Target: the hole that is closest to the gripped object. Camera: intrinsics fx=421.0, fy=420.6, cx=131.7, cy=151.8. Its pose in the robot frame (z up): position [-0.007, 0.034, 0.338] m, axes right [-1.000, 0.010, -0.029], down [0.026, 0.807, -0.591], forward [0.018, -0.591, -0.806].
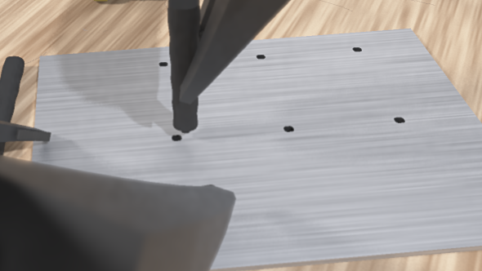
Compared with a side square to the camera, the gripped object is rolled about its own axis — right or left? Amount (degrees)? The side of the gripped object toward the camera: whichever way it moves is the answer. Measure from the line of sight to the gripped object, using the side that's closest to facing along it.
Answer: Hard to tell from this view: somewhere between 31.0 deg left and 3.0 deg right. A closer look or another angle would help.
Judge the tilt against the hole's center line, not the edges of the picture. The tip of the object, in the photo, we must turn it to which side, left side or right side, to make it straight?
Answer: left
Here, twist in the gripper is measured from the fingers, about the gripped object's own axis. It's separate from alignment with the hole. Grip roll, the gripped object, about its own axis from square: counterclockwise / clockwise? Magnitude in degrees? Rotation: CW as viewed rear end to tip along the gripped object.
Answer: Can't tell exactly from this view: probably between 13.0 deg clockwise and 22.0 deg counterclockwise. A closer look or another angle would help.
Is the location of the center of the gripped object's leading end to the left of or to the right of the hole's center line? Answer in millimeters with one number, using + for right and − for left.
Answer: +3.8
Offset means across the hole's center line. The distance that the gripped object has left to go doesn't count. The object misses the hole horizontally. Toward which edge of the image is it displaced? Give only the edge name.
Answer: right
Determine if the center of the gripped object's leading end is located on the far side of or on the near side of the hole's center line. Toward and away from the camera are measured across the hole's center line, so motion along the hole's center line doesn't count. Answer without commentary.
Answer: far side
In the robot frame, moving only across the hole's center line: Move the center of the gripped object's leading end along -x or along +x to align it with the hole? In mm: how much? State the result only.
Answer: +x, 3.9 mm
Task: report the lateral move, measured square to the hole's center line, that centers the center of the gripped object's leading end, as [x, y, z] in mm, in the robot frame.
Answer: [3.9, 0.5, 0.0]
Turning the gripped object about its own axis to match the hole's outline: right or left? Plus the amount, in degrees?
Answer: Unclear from this view: probably between 10.0 deg left and 25.0 deg right. I'd look again from closer, or from another side.
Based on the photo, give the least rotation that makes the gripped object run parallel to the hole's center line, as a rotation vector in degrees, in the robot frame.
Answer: [0, -5, 0]
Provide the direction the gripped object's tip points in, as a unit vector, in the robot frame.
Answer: [-0.08, 0.00, -1.00]
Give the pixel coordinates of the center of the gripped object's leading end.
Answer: (185, 131)
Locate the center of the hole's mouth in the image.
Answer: (176, 137)
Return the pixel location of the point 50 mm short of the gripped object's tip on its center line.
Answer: (184, 48)
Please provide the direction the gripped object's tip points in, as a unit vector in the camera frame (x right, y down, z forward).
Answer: [0.11, 0.59, 0.80]
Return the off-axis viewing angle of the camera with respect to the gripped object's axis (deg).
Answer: 38.7 deg
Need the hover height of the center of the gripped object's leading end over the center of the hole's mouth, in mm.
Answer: 4.6 mm
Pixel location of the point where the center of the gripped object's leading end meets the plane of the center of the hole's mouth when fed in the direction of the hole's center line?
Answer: (184, 137)
